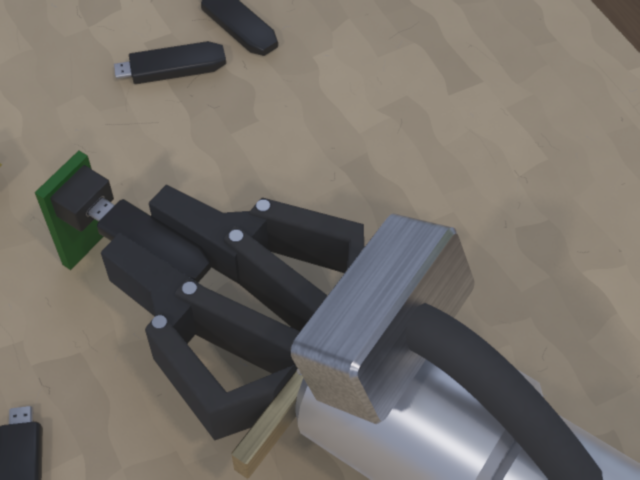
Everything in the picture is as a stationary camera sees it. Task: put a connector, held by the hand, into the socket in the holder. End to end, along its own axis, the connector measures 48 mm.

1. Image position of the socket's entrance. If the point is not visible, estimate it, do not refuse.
[95, 206]

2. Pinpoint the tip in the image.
[95, 206]

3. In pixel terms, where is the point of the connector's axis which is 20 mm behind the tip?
[139, 233]

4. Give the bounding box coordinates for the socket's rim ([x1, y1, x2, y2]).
[87, 197, 103, 215]

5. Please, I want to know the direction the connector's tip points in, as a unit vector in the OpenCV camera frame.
[-0.82, -0.48, 0.30]

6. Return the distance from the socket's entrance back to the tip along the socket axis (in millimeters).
0

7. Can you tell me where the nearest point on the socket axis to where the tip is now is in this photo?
[95, 206]

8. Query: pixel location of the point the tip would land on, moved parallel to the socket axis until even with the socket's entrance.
[95, 205]

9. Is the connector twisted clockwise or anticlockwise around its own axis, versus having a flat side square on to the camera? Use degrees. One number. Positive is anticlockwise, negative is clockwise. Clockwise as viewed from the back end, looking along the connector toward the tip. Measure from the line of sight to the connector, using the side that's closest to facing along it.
-23

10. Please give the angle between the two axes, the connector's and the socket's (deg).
0
